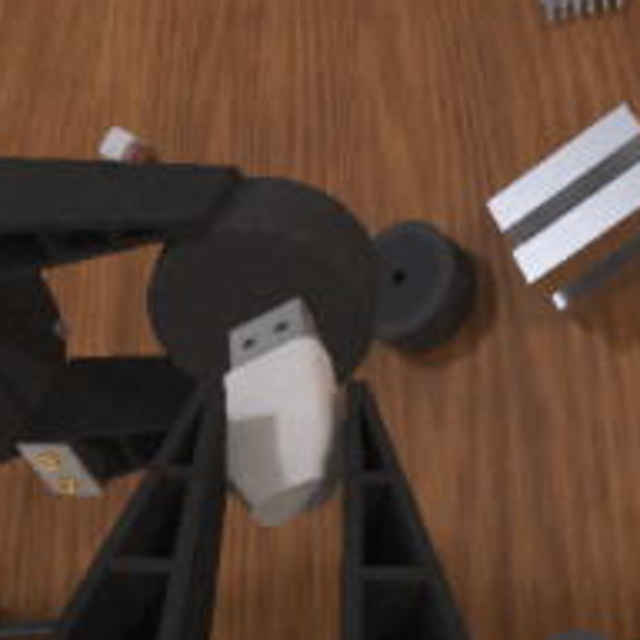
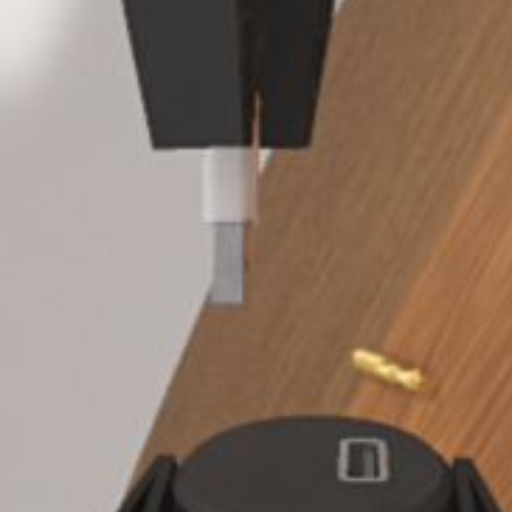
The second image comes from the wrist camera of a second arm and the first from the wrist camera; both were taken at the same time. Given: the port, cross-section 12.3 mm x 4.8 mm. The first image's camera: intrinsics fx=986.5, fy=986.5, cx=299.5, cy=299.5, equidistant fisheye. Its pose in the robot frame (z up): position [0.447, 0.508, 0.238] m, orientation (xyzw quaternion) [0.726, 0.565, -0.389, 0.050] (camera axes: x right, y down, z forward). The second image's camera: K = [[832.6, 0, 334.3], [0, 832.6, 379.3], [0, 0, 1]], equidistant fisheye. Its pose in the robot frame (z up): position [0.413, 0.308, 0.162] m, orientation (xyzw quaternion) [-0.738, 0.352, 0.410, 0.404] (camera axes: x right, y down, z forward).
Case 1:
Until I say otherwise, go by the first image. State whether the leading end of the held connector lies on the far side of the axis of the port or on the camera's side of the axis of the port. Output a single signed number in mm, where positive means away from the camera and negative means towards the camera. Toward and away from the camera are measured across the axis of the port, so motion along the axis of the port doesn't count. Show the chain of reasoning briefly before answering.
The first image: tip at (270, 324), port at (283, 351)
The second image: tip at (231, 302), port at (363, 459)
Let g be the gap along the axis, d the offset away from the first image's camera, and s the offset to the right in the first image
s ≈ -3.0 mm
In the first image it looks -3.4 mm out along the axis: 0.65 g + 0.76 d + 0.01 s = -3.4
In the second image it looks 23.5 mm out along the axis: 0.9 g - 0.24 d + 0.36 s = 23.5
Solving: g = 21.3 mm, d = -22.6 mm
=> -22.6
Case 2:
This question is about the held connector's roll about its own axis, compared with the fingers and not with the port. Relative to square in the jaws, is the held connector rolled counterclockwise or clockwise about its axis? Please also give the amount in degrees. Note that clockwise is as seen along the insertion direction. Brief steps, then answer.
Across its tip, its midline runs from (236, 342) to (305, 307)
Square in the fingers, that would run from (230, 326) to (310, 322)
So it's rolled about 28° counterclockwise
=> 28 degrees counterclockwise
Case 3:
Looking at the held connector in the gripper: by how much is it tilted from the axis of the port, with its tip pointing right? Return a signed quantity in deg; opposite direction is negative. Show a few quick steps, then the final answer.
Tip at (270, 324)
30 mm back along its center line: (285, 457)
If it were straight, that would be at (237, 470)
The difference has a component of 44.1 px right
At about 7.95 px/mm, that's 44.1 / 7.95 = 5.5 mm
Its rear end leans asin(5.5 / 30) = 11° that way, so its tip points left
=> -11
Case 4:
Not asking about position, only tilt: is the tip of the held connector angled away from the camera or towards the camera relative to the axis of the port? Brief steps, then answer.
Tip at (270, 324)
30 mm back along its center line: (285, 457)
If it were straight, that would be at (237, 470)
The difference has a component of 18.7 px towards the camera
At about 5.39 px/mm, that's 18.7 / 5.39 = 3.5 mm
Its rear end leans asin(3.5 / 30) = 7° that way, so its tip points away from the camera
=> Away
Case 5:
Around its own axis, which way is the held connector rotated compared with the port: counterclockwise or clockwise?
Counterclockwise
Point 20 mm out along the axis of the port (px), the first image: (267, 427)
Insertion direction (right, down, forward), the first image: [0.12, -0.59, 0.80]
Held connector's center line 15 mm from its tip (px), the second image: (231, 205)
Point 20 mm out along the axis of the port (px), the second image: (364, 330)
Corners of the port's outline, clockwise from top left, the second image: (347, 442), (378, 442), (380, 478), (346, 477)
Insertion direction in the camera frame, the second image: [0.00, 0.94, 0.34]
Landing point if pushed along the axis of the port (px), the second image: (236, 430)
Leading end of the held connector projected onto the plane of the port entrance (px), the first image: (288, 246)
